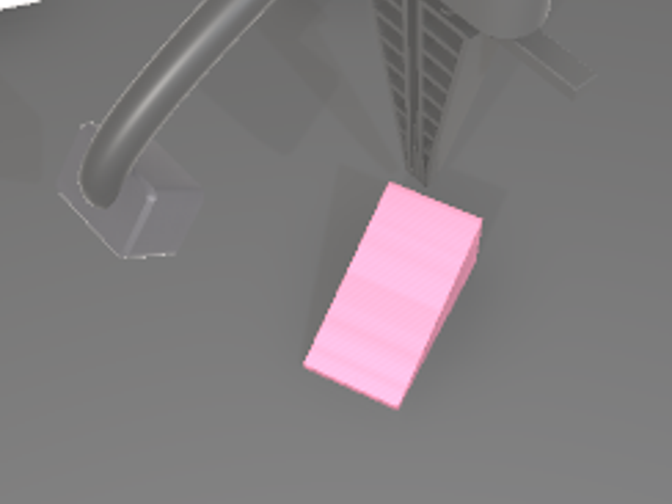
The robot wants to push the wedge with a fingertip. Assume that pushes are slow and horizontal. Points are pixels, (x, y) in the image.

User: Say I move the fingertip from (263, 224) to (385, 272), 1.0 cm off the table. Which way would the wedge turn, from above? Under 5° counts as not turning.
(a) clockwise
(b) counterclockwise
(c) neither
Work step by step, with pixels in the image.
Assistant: In the image, it goes mostly right.
The center of mass is at (404, 279).
The push's line passes through the center of mass.
Pushing right, through the center of mass, slides it with almost no turn.
Answer: c
